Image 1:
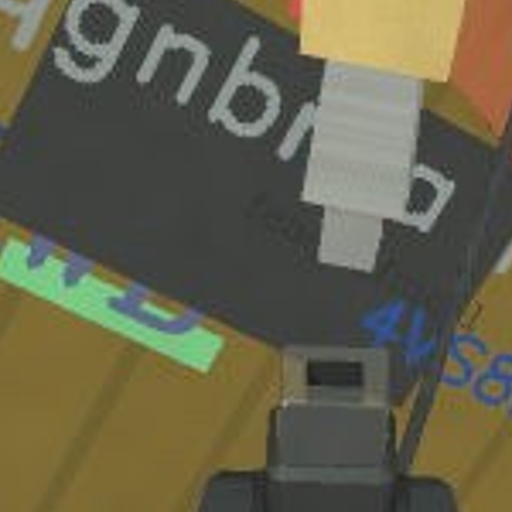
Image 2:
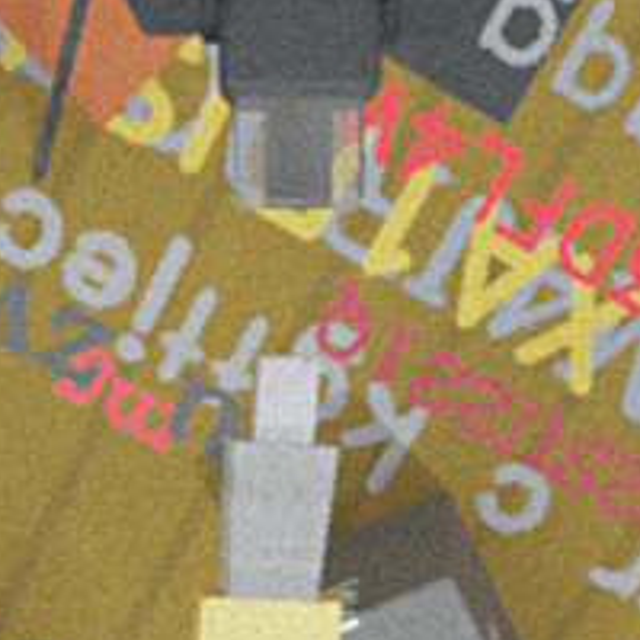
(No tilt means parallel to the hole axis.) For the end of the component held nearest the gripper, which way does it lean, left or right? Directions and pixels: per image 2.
left
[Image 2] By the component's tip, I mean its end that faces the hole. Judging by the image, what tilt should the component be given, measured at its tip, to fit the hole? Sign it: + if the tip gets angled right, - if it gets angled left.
-4.5°
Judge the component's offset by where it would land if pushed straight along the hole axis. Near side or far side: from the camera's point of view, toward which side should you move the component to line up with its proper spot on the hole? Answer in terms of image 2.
Near side
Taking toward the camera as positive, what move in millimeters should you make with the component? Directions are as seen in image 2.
2.1 mm
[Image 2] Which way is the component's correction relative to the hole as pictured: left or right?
Right
